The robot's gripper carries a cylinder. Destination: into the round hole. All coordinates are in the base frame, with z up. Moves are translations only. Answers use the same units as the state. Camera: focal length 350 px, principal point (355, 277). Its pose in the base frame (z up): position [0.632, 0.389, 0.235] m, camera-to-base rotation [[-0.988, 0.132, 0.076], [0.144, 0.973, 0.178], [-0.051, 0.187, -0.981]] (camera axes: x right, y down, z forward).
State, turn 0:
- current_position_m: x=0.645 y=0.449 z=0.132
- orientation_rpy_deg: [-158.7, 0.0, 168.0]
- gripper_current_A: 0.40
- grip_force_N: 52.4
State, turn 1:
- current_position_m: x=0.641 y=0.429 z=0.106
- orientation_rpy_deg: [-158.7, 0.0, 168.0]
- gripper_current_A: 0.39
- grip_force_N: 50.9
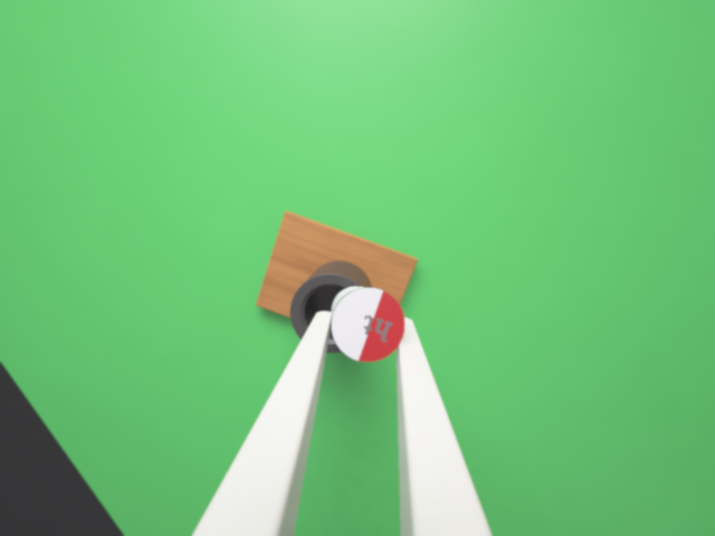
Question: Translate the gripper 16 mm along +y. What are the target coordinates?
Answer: x=0.641 y=0.445 z=0.106
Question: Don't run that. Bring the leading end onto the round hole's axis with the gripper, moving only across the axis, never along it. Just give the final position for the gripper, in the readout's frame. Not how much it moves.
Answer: x=0.655 y=0.431 z=0.106
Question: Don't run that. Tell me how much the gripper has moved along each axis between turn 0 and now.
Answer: x=-0.004 y=-0.020 z=-0.026
